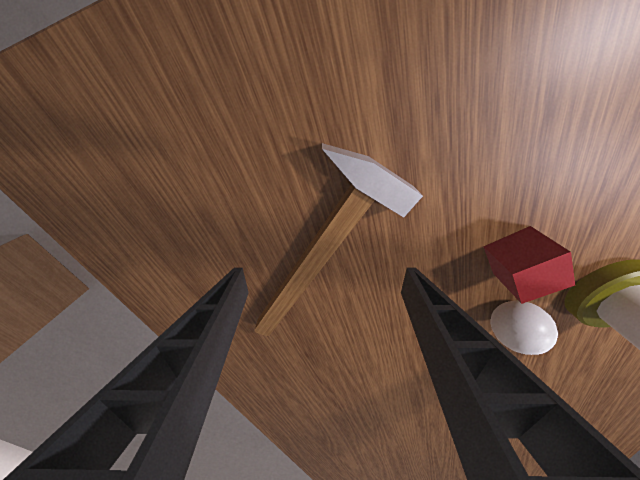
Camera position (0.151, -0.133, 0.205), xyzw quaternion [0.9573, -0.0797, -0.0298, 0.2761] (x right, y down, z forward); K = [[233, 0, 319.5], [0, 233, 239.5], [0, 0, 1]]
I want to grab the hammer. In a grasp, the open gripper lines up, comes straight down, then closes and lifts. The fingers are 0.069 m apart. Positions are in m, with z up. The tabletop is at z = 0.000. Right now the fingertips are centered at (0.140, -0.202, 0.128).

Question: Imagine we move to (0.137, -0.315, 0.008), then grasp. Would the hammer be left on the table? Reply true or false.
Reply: true

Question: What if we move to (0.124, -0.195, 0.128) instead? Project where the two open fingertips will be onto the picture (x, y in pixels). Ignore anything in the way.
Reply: (205, 274) and (365, 273)

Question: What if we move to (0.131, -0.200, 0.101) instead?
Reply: (242, 245) and (371, 245)

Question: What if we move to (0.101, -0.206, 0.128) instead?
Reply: (167, 297) and (315, 297)

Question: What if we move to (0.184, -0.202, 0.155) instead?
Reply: (350, 321) and (568, 322)

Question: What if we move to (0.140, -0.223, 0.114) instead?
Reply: (266, 293) and (395, 293)

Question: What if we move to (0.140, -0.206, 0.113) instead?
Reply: (256, 266) and (394, 266)

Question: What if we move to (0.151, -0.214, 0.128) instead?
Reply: (275, 298) and (425, 298)
